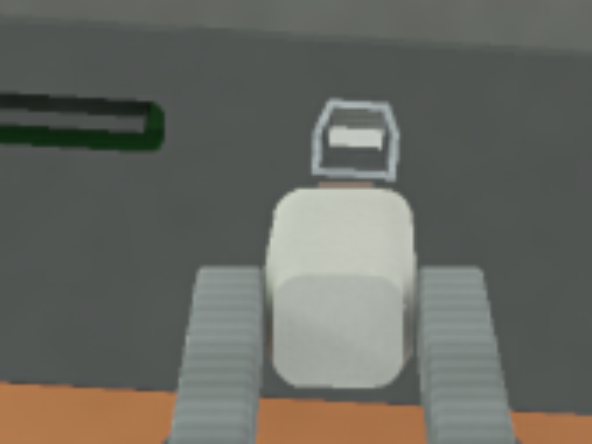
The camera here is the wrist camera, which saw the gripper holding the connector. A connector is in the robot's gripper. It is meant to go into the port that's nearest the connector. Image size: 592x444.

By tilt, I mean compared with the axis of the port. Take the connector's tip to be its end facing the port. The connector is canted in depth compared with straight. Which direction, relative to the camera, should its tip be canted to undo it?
Toward the camera
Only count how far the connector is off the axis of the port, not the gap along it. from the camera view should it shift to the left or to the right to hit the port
to the right
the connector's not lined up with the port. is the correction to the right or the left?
to the right
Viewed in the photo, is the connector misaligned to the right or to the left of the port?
Left
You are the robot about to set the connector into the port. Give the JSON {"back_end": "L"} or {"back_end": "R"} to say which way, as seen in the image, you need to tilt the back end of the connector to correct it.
{"back_end": "R"}
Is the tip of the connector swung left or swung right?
It's swung right.
